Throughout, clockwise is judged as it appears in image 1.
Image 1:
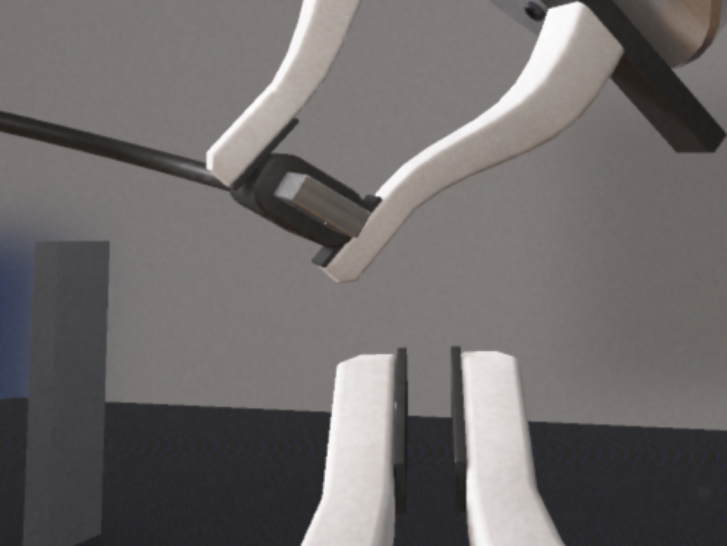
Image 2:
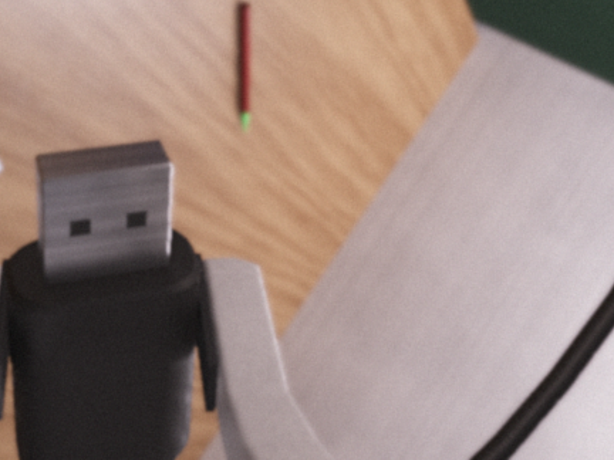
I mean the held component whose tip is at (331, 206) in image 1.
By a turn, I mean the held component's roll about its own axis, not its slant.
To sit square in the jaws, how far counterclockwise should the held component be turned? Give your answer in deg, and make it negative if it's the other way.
-11

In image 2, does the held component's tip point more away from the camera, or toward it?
Toward

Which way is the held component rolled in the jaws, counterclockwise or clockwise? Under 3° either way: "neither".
Counterclockwise
